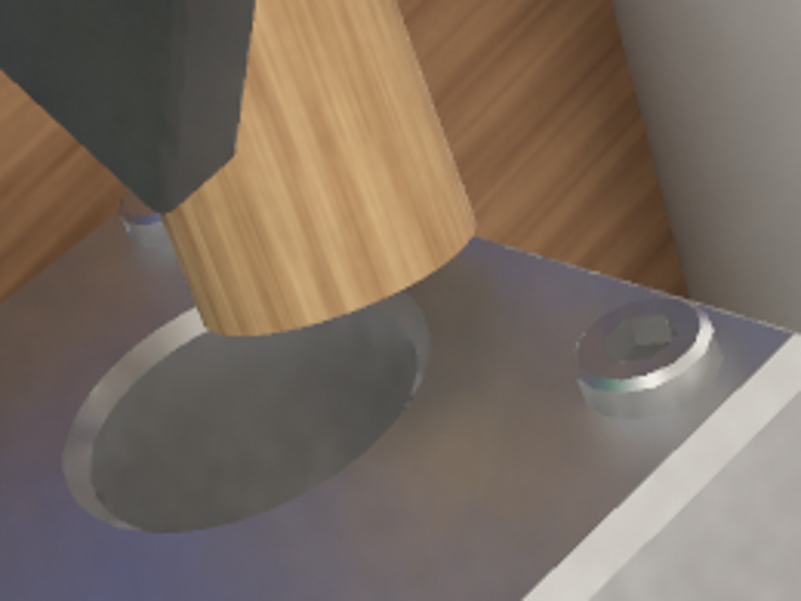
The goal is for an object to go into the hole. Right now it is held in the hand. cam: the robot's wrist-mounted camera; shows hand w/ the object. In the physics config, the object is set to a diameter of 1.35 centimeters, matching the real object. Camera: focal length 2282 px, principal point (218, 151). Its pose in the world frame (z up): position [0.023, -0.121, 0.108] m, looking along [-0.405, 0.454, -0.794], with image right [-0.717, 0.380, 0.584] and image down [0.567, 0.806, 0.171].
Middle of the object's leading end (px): (337, 269)
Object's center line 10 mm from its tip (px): (262, 71)
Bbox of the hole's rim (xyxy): [82, 283, 409, 517]
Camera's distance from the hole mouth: 10.6 cm
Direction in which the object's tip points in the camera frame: [0.35, 0.91, 0.22]
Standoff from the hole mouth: 2.8 mm
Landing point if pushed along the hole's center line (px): (359, 316)

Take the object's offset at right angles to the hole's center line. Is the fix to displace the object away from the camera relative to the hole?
No

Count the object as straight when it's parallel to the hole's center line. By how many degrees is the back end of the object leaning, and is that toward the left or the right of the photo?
4°, toward the right.

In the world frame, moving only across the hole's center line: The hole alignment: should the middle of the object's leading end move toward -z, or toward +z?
-z

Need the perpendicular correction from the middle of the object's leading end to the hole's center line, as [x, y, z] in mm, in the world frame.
[6.6, 0.0, -1.3]

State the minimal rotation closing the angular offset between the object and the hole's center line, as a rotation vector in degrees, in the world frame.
[-11, 0, 10]

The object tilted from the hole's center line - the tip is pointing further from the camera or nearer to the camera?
Nearer

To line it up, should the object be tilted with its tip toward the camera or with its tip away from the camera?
Tilt it 14° with its tip away from the camera.
